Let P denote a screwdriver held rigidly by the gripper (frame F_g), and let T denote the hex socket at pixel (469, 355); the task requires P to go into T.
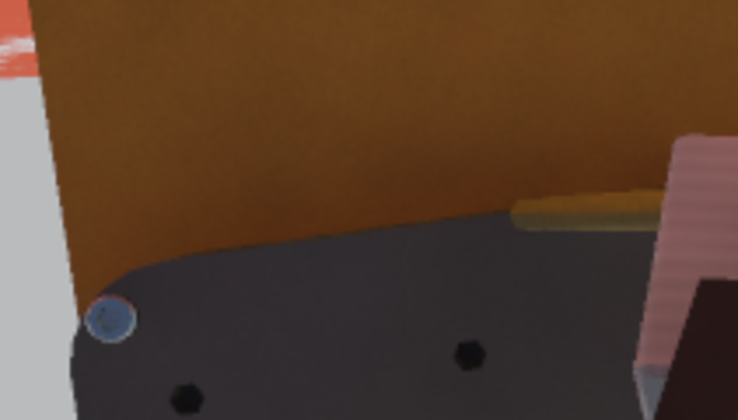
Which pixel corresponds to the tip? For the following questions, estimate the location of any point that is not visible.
[524, 214]
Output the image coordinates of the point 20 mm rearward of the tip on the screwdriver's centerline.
[583, 212]
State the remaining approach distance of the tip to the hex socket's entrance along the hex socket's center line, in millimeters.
Can't tell exactly when looking along the axis: roughly 6 to 26 mm. A look from the side would settle it.
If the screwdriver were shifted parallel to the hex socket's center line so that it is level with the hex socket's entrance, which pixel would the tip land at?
[528, 210]
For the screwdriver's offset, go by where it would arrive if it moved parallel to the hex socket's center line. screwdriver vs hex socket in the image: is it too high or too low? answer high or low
high
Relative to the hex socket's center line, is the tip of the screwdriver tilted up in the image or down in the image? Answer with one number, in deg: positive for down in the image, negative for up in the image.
3
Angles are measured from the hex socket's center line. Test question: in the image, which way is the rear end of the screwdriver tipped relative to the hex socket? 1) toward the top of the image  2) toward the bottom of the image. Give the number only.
1
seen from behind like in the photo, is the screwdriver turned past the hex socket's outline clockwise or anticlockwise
clockwise
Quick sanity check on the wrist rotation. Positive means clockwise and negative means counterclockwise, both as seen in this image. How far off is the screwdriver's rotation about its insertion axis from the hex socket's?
10°
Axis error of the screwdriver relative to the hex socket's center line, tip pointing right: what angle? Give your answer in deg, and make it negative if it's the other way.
-19
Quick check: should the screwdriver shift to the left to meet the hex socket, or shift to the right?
It should shift to the left.
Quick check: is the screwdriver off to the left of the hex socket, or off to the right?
It's off to the right.
